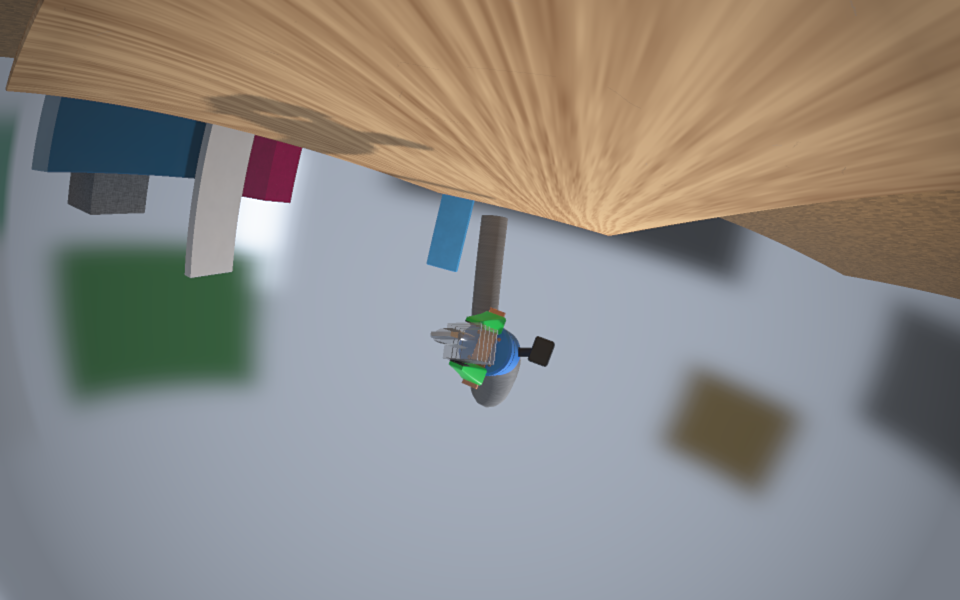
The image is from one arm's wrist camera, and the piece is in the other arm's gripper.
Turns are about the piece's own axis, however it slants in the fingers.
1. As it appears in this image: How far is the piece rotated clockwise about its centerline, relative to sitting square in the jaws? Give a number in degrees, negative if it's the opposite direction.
-17

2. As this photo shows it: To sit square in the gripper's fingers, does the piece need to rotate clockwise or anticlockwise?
Clockwise

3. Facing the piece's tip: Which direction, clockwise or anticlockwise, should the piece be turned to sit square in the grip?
Clockwise

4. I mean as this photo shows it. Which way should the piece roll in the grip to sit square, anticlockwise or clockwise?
Clockwise
